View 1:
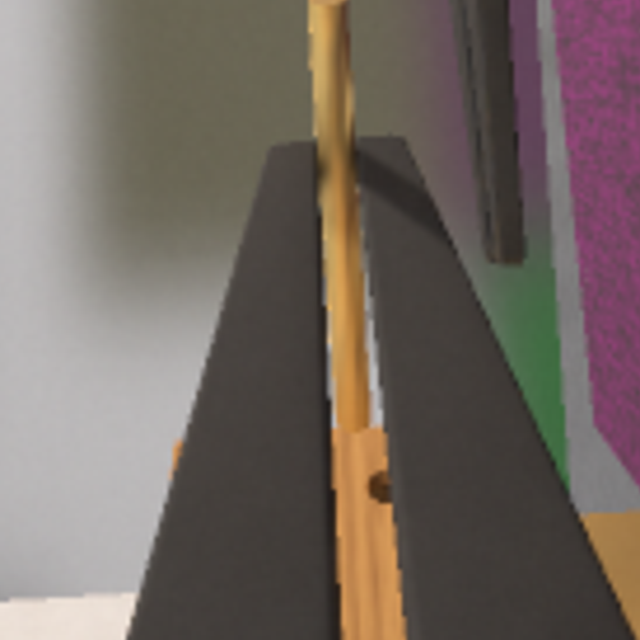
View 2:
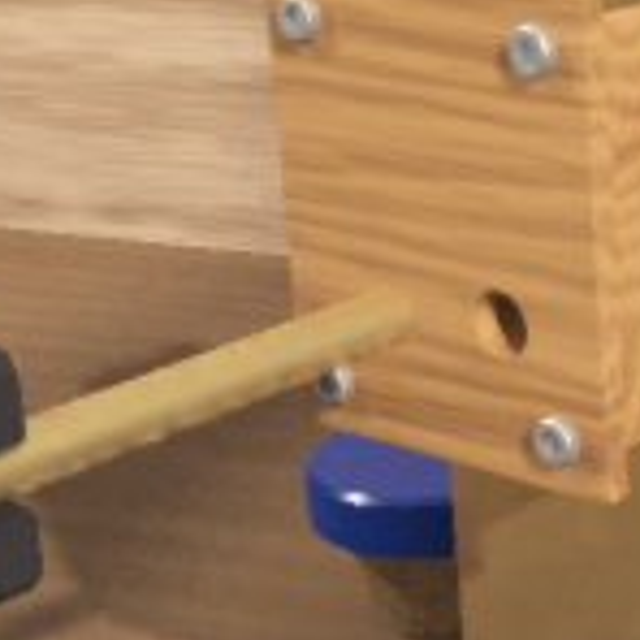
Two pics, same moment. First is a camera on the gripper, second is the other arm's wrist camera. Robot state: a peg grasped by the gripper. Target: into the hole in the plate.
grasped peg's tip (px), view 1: (353, 419)
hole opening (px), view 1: (390, 486)
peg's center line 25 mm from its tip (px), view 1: (344, 268)
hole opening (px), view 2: (500, 325)
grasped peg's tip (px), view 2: (395, 314)
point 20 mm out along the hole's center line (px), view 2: (337, 390)
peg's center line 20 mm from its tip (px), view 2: (211, 384)
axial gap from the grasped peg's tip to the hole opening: 12 mm
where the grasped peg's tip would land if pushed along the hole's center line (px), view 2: (494, 277)
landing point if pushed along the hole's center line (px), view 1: (358, 490)
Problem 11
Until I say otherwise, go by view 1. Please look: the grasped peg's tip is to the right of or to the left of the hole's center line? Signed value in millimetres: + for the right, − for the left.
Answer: -5
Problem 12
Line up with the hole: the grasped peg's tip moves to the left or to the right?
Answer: right
